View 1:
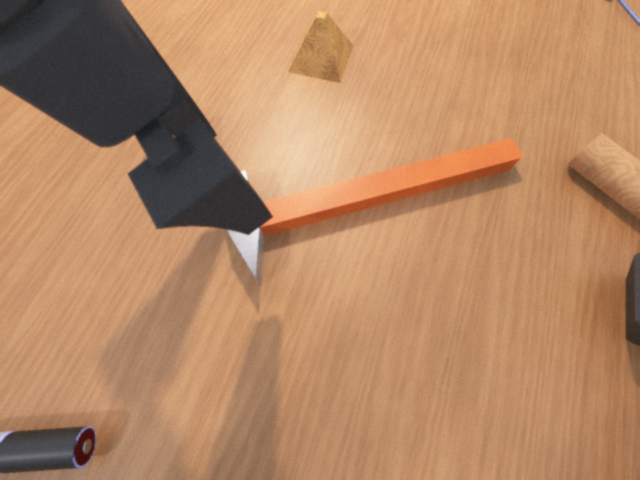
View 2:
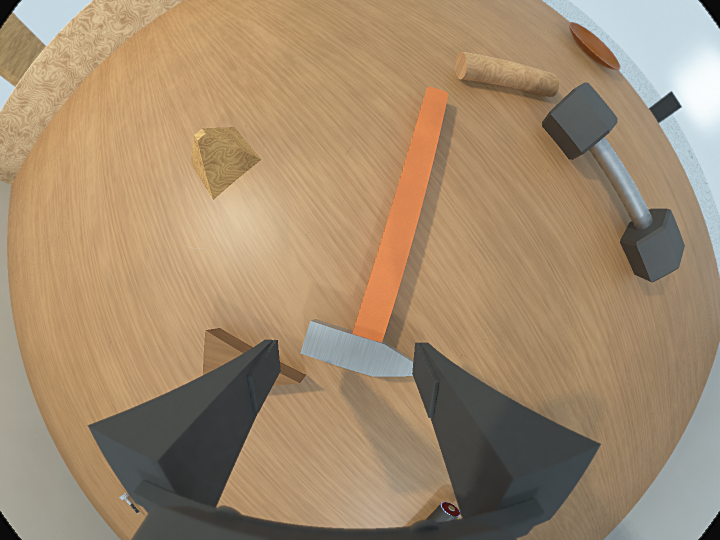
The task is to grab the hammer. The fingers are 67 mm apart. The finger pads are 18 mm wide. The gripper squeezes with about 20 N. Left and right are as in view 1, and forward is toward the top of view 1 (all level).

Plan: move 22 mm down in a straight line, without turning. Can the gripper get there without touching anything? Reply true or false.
true
